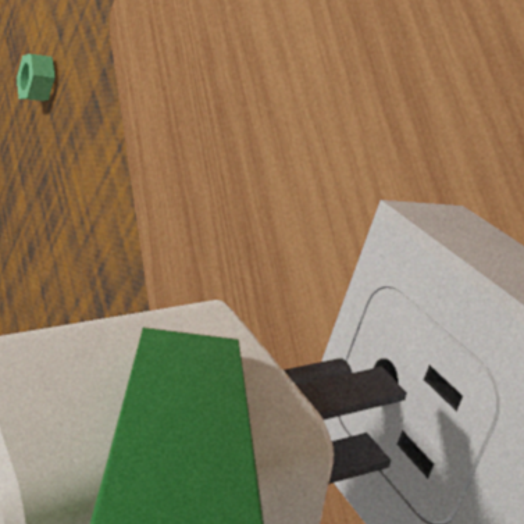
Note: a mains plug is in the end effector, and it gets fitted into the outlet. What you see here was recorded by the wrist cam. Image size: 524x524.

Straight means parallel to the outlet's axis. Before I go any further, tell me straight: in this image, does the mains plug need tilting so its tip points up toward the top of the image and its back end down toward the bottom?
No
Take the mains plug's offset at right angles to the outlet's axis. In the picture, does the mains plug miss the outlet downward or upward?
It misses upward in the picture.
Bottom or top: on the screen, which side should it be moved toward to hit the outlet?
bottom
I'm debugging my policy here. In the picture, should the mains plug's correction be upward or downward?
Downward
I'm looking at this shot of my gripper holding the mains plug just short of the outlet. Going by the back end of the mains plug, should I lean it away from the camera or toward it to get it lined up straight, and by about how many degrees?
Toward the camera, 7°
